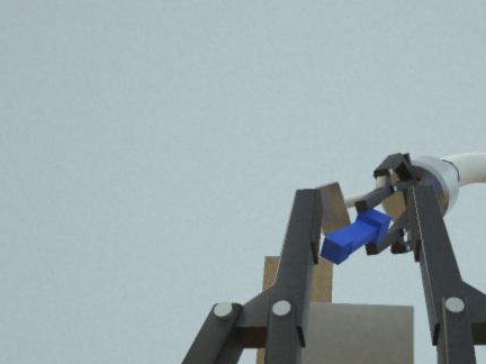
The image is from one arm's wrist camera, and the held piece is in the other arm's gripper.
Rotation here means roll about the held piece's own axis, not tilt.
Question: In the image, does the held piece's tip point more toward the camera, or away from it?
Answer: Toward

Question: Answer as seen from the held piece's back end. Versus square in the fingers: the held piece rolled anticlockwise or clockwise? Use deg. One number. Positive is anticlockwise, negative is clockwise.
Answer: 32
